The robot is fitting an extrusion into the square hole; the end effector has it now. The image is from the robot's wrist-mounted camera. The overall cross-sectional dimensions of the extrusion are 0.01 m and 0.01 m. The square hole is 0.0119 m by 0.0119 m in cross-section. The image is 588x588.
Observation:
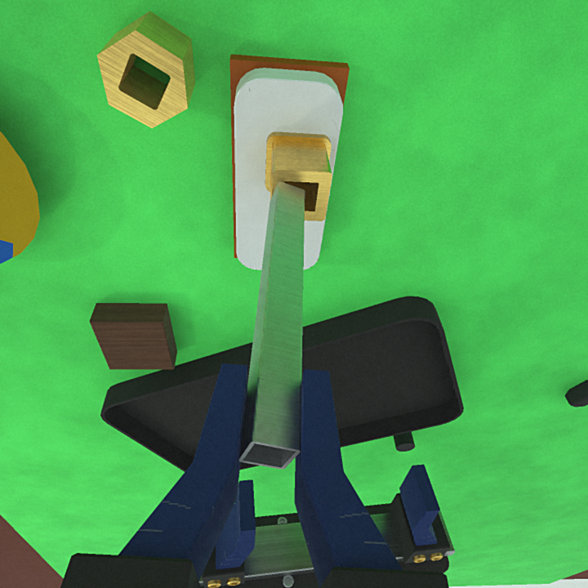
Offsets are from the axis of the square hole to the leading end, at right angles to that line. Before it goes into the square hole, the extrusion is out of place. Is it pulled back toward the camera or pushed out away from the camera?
Pulled back
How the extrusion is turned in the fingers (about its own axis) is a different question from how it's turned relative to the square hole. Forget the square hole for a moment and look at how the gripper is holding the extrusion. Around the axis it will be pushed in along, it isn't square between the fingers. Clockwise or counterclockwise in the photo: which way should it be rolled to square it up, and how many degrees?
counterclockwise, 16 degrees
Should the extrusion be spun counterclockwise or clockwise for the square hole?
Counterclockwise
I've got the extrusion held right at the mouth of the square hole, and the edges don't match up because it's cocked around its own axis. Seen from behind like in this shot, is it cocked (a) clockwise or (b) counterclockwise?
a
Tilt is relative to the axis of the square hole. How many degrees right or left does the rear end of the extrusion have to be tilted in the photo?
4° right.
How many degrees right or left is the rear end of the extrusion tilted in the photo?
4° left.
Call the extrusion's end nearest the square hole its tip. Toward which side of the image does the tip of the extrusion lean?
Right
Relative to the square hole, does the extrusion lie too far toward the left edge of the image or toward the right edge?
It lies too far toward the left edge.
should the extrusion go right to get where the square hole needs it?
yes
